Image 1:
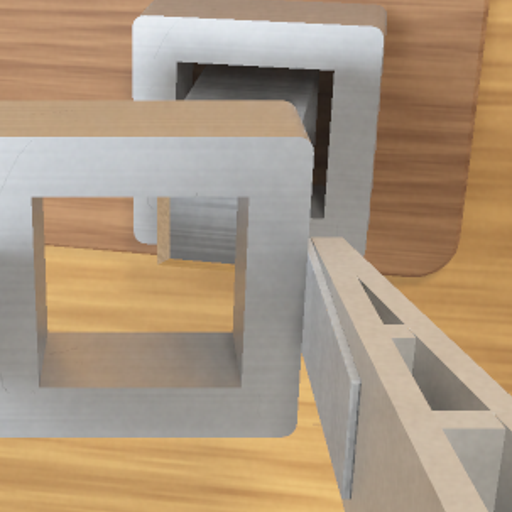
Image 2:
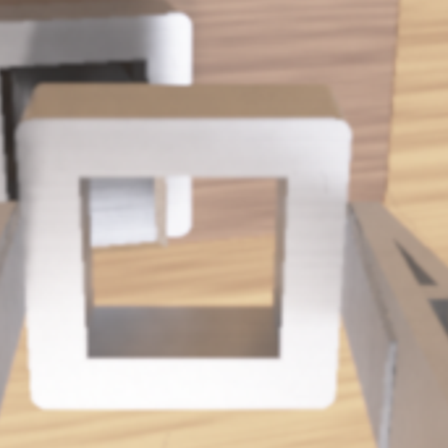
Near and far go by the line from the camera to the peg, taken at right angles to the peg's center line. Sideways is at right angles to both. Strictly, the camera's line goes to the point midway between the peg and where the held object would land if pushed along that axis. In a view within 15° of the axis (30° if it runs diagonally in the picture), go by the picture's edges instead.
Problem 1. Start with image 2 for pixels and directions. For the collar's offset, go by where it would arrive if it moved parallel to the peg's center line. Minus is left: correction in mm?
-6.8 mm
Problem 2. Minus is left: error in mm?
6.8 mm
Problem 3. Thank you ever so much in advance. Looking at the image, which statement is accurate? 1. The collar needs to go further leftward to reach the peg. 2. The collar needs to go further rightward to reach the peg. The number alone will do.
1
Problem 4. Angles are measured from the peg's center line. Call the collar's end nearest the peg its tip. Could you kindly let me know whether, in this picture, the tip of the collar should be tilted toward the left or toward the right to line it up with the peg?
The tip should be tilted toward the left.
